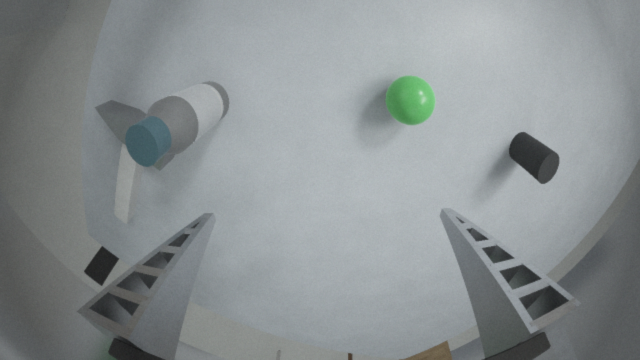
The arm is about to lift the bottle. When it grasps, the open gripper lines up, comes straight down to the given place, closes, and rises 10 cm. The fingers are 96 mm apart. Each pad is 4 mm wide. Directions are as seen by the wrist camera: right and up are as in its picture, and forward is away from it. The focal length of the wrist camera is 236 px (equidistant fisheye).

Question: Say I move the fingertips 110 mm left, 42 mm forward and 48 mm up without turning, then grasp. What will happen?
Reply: It's held firmly, and lifts cleanly.

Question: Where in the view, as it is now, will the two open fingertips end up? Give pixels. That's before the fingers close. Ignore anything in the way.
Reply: [120, 138] and [222, 123]

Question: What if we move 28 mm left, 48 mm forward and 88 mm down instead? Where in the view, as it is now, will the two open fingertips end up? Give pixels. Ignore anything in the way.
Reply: [220, 321] and [354, 328]

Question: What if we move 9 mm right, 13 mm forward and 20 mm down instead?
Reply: [246, 253] and [441, 246]

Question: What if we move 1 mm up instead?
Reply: [214, 213] and [440, 208]

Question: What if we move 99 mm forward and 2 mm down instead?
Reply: [266, 201] and [381, 199]
